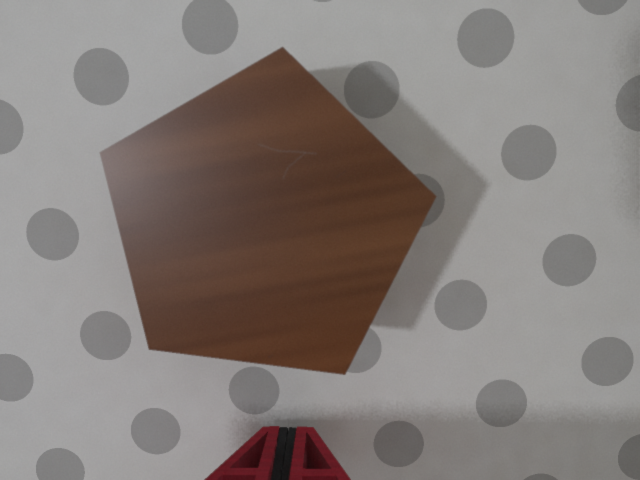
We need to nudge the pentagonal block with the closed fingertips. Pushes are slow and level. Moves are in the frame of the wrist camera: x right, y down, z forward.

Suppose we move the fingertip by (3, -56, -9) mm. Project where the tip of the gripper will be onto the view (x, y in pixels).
(299, 237)

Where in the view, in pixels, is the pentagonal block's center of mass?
(271, 217)

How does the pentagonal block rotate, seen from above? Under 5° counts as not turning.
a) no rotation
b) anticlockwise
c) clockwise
b
